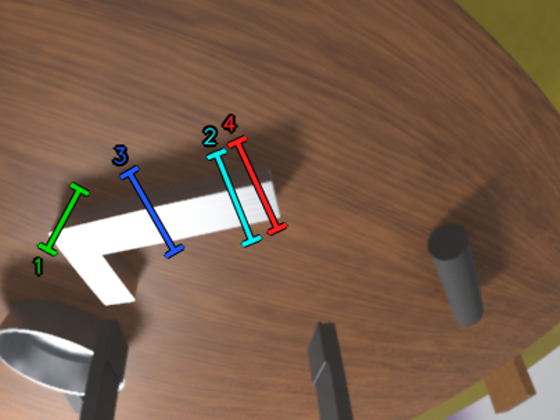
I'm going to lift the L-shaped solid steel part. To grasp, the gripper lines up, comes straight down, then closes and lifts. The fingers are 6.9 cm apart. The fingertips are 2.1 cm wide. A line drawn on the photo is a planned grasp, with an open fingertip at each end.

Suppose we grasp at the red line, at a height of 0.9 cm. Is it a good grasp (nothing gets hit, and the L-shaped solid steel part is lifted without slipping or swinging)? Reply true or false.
false
